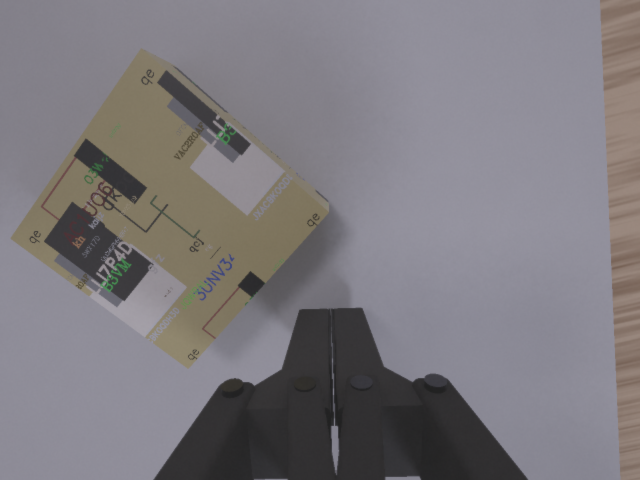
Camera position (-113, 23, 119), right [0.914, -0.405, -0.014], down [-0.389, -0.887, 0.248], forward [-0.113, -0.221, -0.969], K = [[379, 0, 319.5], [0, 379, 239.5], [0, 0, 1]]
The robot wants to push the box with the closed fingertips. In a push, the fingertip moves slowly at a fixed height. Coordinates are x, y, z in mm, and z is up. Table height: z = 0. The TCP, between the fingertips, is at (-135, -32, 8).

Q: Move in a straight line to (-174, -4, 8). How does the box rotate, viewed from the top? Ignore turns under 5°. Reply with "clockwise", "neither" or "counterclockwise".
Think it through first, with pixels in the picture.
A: The push goes from (331, 333) to (186, 303).
In the picture, it goes mostly left.
The center of mass is at (181, 218).
The push's line passes below the center of mass.
Pushing left, below the center of mass, turns it clockwise.
Answer: clockwise

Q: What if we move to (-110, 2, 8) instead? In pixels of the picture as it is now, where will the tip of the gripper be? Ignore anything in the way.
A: (364, 206)

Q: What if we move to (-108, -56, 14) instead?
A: (443, 374)

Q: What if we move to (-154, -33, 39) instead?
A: (265, 424)
